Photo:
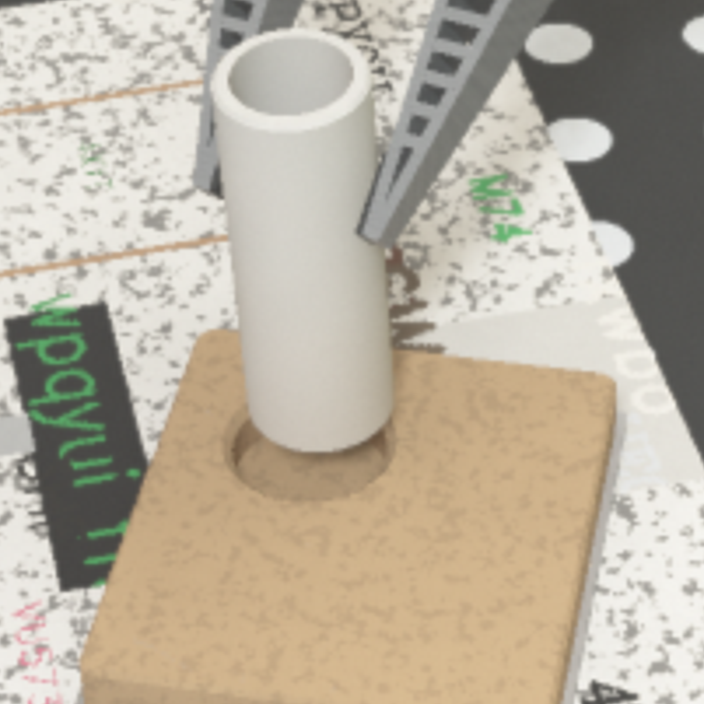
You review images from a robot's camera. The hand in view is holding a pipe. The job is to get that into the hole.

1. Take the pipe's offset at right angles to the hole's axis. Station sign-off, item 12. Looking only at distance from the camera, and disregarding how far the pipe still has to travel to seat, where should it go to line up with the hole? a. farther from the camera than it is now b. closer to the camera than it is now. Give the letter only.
b
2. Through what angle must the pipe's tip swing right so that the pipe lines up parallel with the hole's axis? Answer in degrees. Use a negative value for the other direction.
-2.1
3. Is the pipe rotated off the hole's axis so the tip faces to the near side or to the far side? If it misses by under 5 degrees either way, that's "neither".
neither
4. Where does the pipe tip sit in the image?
[321, 399]
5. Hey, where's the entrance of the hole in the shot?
[309, 441]
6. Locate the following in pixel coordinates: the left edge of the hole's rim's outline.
[231, 444]
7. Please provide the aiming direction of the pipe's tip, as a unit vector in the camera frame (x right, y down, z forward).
[0.07, 0.74, 0.67]
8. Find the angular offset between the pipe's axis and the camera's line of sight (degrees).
45.1 degrees
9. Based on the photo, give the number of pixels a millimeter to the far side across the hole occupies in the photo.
3.3
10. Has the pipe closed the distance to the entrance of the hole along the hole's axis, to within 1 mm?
no
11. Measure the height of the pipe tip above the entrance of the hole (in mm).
7 mm
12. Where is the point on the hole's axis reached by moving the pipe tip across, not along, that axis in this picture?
[308, 415]
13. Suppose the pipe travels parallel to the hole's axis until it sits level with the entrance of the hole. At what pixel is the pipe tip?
[322, 424]
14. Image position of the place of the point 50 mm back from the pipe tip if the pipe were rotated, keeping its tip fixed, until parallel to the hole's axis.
[312, 208]
